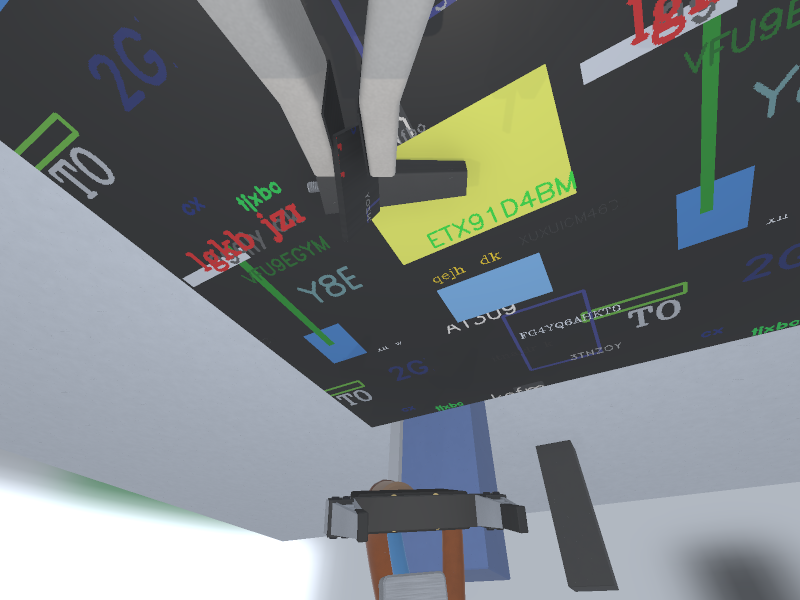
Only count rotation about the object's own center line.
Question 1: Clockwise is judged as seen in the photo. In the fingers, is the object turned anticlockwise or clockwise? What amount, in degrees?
Clockwise, 21 degrees

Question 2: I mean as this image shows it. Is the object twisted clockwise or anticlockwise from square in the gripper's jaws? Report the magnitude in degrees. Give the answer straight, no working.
Clockwise, 21 degrees

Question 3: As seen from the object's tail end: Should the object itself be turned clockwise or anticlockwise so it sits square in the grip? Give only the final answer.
Anticlockwise
